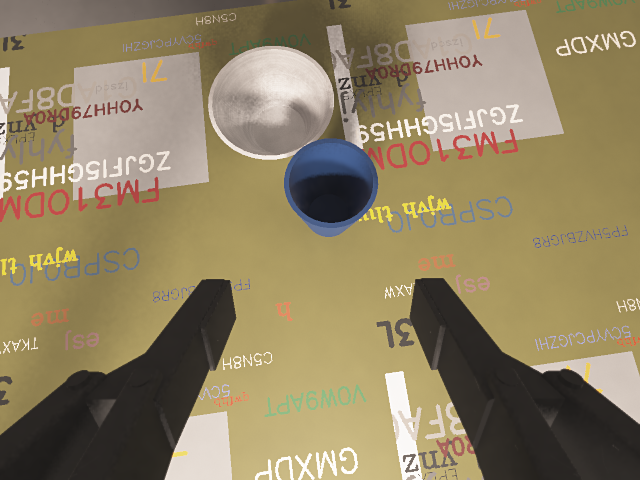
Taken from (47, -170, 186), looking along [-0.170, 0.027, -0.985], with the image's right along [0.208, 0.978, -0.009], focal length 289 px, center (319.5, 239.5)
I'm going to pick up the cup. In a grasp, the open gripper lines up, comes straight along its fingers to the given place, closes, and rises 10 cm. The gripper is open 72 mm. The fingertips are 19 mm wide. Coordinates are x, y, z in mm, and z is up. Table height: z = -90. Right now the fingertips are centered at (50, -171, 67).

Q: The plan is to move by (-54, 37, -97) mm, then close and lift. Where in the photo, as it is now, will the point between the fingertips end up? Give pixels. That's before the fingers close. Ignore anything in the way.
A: (354, 214)

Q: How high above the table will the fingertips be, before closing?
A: 60 mm

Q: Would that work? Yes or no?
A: No

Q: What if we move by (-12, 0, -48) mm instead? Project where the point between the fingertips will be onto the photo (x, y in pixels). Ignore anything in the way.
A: (318, 274)

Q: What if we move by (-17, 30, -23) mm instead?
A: (375, 250)

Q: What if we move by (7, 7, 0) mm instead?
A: (343, 311)

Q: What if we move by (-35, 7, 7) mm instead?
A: (321, 208)

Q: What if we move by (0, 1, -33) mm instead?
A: (325, 296)

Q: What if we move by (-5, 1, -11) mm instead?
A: (323, 287)

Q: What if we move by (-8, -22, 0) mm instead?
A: (266, 290)
